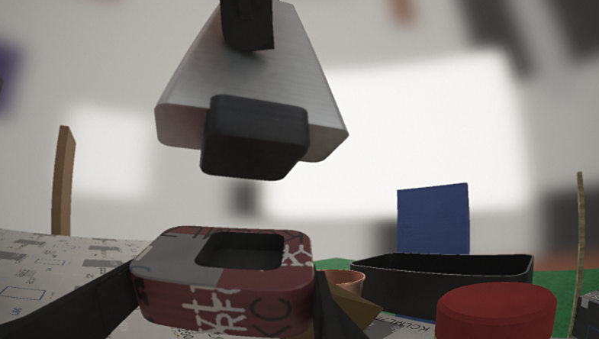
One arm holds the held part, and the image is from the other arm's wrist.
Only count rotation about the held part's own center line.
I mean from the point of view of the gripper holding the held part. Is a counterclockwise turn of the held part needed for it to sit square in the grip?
no
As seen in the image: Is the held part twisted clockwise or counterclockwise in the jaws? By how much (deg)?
clockwise, 22°
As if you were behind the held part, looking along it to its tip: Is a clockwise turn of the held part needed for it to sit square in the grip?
yes
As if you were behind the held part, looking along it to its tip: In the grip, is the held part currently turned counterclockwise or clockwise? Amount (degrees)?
counterclockwise, 22°
